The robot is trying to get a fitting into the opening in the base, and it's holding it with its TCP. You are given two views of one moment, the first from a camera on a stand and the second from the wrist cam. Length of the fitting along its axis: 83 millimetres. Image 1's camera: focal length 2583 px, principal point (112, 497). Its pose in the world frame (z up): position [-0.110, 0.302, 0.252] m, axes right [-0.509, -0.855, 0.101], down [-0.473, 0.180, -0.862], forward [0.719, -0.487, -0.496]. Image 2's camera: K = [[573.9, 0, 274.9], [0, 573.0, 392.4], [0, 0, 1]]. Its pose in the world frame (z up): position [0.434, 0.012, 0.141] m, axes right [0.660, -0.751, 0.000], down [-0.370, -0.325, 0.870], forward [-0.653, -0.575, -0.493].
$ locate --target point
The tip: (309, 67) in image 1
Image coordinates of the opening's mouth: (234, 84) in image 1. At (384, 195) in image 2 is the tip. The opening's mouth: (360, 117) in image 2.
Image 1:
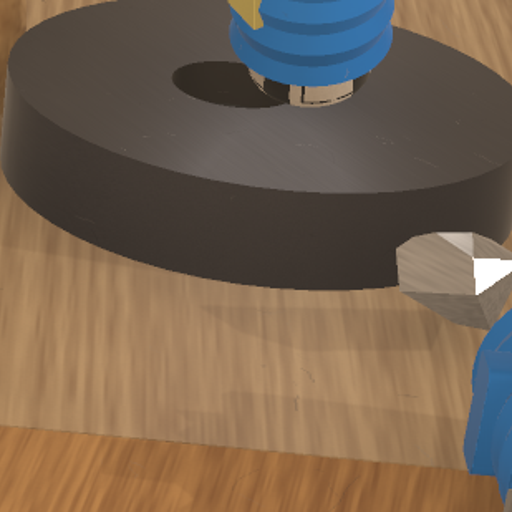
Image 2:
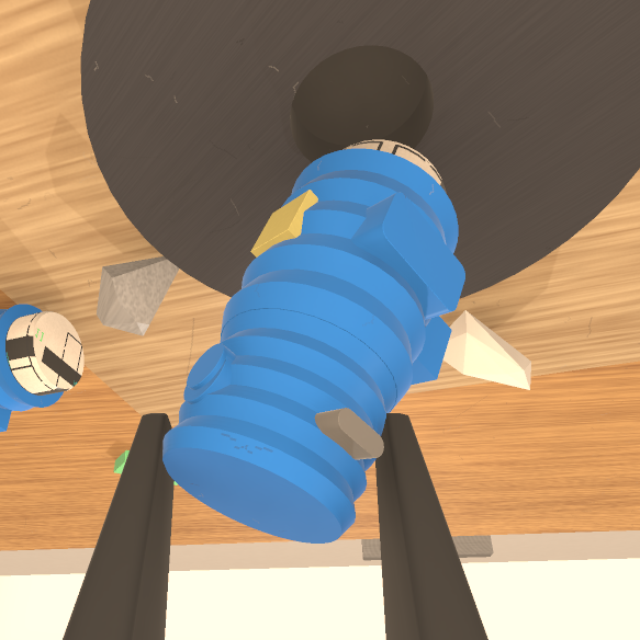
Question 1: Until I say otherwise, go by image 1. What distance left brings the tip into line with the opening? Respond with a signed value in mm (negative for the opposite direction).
17.9
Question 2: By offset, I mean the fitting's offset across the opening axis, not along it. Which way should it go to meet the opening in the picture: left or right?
Left
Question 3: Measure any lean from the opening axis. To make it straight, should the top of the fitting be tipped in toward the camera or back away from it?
It should be tipped 21 degrees back away from the camera.
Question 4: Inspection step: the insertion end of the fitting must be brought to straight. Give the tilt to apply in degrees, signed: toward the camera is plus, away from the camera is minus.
21°
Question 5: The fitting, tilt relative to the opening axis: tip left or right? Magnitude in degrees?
right, 5°
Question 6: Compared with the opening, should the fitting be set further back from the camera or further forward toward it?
Further forward
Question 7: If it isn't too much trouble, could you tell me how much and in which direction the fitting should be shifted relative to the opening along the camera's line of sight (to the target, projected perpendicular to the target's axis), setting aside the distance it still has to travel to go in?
3.7 mm toward the camera
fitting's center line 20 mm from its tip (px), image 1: (311, 4)
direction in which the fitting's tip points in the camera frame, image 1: [0.03, 0.64, 0.77]
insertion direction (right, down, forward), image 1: [-0.10, 0.86, 0.50]
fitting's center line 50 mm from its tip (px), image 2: (314, 353)
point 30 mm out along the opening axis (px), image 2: (372, 214)
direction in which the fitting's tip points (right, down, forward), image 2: [0.37, -0.80, 0.47]
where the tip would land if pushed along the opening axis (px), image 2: (381, 179)
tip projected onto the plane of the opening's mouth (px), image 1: (306, 88)
